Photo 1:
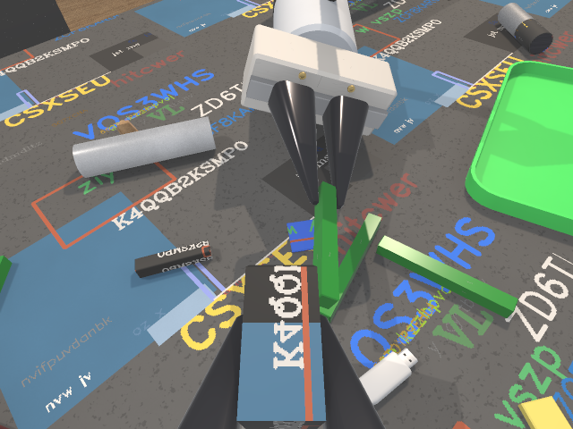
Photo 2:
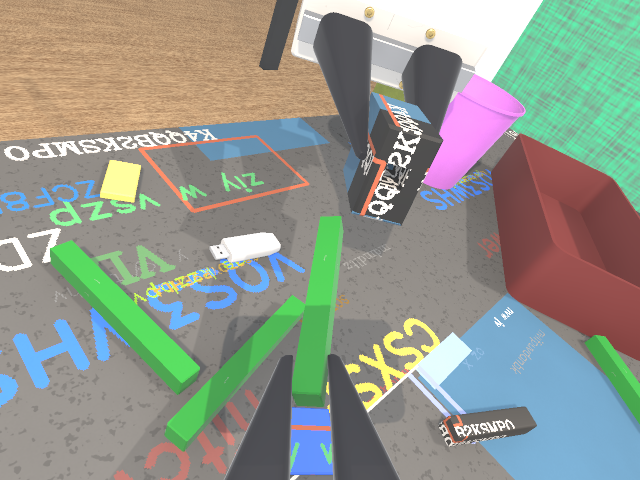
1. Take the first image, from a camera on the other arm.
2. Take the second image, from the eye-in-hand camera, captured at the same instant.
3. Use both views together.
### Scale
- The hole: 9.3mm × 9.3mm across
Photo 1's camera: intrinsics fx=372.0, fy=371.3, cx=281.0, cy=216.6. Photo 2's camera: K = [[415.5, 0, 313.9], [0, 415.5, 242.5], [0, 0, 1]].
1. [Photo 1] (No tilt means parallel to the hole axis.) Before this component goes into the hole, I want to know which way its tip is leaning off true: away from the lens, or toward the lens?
Toward the lens

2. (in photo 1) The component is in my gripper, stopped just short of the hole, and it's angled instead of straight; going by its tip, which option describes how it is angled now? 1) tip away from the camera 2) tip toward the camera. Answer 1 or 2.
2

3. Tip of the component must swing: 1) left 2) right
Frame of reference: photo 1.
2

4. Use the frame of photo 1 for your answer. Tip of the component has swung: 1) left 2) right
1

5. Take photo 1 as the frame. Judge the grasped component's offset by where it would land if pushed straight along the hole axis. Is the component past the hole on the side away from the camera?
Yes

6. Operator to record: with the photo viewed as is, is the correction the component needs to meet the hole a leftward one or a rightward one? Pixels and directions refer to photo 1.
Leftward

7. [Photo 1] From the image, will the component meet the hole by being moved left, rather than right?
Yes

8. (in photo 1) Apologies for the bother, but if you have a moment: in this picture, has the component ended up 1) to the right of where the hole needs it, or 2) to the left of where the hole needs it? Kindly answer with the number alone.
1
